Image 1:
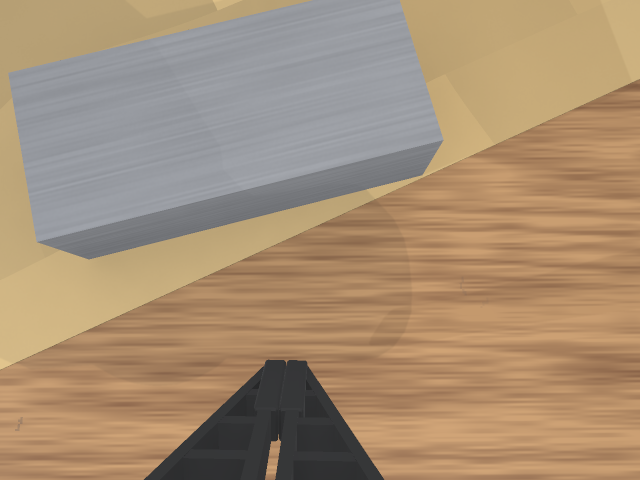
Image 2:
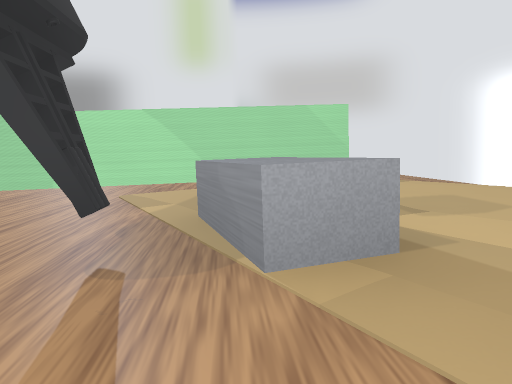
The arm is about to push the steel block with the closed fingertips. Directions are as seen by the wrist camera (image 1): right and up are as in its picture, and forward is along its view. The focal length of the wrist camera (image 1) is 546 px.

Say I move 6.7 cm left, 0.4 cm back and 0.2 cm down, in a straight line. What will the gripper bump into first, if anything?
Nothing

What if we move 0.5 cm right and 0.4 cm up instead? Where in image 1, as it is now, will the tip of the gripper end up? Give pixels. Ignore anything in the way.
[304, 360]

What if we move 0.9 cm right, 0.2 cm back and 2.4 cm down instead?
[319, 462]
